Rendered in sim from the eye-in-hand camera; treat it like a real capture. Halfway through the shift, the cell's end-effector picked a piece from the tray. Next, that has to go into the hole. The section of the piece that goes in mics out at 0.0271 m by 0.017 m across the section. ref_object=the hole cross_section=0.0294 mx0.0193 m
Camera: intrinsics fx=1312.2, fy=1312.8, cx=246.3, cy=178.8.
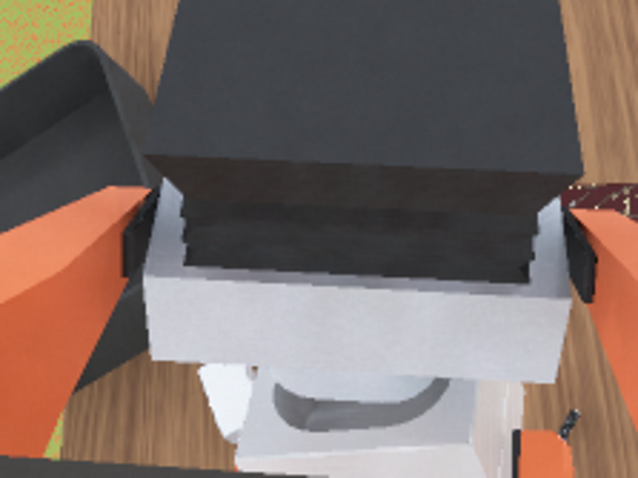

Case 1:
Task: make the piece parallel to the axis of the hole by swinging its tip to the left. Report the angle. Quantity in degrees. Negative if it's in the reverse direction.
-19.4
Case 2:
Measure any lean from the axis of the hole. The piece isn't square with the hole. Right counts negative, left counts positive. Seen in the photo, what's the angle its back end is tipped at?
-19.4°
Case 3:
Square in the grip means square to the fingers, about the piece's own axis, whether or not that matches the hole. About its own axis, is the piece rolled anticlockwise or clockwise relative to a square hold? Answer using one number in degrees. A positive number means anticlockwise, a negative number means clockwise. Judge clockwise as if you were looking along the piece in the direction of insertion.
0.0
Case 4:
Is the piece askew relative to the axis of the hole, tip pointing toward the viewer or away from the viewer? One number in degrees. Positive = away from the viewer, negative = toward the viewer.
8.4
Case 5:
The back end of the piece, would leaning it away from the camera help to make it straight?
Yes
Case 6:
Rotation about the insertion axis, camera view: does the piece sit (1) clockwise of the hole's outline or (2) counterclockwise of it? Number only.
2
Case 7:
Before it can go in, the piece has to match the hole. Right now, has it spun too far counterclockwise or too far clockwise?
counterclockwise
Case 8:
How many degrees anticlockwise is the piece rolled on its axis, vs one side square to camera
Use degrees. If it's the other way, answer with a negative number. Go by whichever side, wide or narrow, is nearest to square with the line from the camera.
0.0
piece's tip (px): (350,359)
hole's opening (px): (360,378)
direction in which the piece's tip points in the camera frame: [0.02, 0.75, 0.66]
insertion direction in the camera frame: [0.38, 0.72, 0.59]
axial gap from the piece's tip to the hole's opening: 4.7 mm
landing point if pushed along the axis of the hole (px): (361,378)
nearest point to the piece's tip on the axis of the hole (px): (350,359)
